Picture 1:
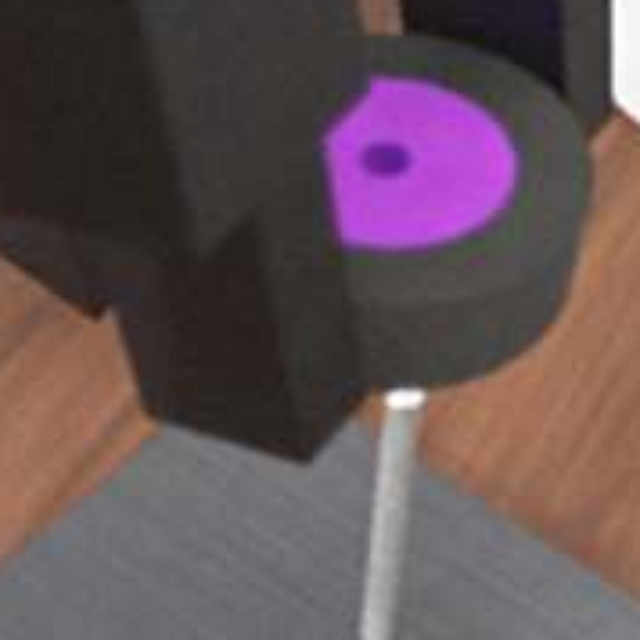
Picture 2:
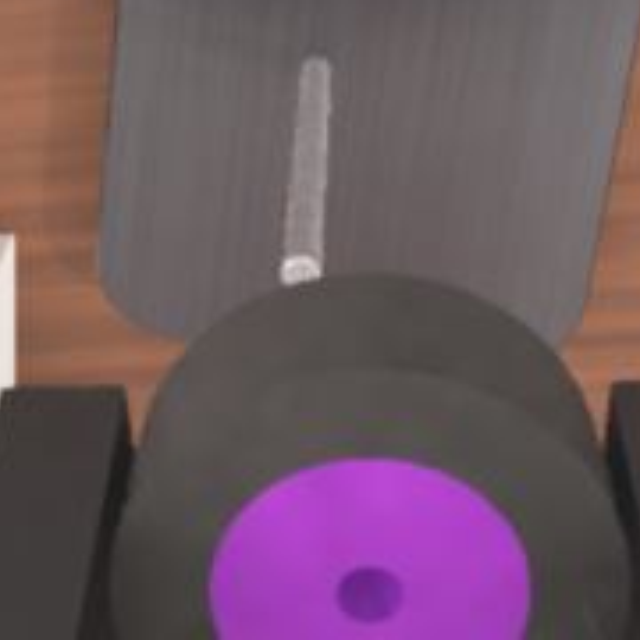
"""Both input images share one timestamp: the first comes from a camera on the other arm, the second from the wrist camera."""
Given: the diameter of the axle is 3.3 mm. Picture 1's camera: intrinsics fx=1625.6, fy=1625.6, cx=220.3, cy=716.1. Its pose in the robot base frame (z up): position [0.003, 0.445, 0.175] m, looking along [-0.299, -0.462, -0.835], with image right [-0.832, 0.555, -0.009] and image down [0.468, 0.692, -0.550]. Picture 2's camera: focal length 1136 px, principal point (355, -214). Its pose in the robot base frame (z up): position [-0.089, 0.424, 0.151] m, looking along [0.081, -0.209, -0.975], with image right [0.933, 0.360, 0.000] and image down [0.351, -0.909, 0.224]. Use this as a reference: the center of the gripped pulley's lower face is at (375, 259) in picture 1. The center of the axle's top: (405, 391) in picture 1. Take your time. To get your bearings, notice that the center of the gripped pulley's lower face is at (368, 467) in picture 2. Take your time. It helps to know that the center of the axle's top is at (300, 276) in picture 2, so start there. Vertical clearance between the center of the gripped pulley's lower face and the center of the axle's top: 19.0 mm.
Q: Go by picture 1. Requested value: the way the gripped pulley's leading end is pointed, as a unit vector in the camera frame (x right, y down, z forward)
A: [0.00, 0.55, 0.84]

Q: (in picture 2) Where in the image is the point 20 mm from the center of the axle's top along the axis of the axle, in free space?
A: (287, 462)

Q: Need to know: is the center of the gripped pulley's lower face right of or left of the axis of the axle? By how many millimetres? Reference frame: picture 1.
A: Left, 4 mm

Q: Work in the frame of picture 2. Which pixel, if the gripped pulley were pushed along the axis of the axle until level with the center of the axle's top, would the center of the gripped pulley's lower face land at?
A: (366, 289)

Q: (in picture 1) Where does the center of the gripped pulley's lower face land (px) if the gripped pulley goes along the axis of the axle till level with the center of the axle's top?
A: (360, 421)

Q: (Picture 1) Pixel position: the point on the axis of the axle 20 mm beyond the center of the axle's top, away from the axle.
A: (426, 218)

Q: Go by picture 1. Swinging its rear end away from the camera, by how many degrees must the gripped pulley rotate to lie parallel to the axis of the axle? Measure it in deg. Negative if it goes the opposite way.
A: 0.1

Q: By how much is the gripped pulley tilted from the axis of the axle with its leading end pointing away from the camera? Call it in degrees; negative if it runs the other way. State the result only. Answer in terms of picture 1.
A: 0.1

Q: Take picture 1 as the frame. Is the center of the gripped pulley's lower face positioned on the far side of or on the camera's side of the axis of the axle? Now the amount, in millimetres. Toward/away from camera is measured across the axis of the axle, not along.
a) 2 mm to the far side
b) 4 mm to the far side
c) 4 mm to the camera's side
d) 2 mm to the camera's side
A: c

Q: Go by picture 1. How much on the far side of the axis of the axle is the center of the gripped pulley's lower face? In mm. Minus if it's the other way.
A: -4

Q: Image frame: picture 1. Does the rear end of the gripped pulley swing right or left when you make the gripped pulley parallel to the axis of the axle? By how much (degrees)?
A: Left, 0.5°

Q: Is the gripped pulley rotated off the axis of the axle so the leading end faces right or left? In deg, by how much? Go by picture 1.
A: Left, 0.5°

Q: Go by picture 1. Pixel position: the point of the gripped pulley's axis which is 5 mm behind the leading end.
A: (380, 209)
